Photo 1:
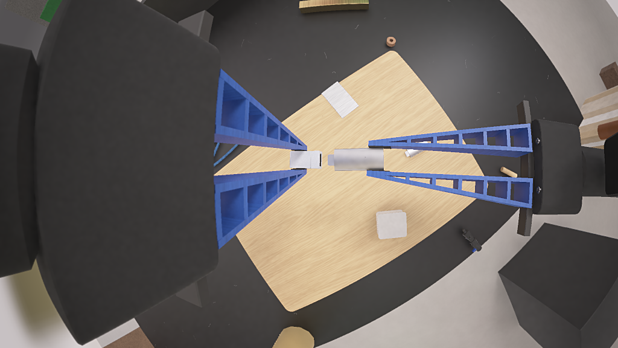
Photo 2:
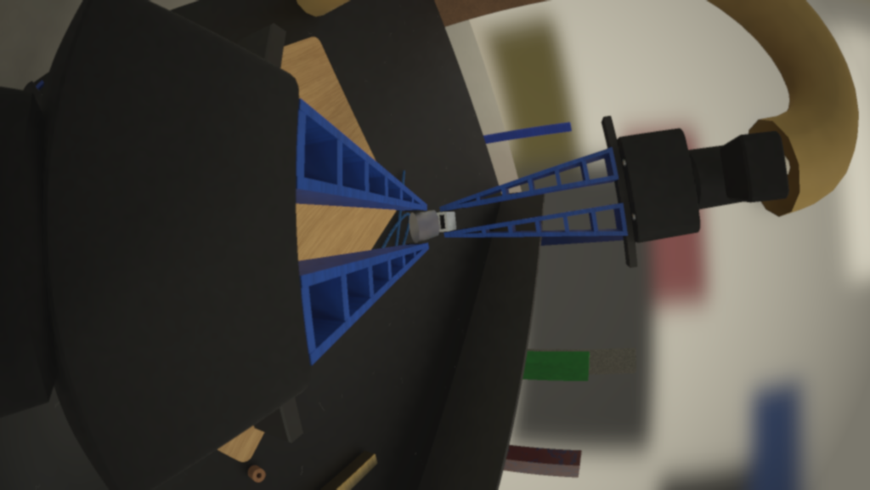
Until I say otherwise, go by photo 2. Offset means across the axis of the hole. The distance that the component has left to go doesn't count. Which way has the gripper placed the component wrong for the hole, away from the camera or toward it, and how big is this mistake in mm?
Away from the camera, 1.7 mm.
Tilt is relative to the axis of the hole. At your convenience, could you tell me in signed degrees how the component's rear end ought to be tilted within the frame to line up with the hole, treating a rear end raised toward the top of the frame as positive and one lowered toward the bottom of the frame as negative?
+2°
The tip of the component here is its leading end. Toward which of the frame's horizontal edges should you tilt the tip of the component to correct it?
Toward the bottom edge
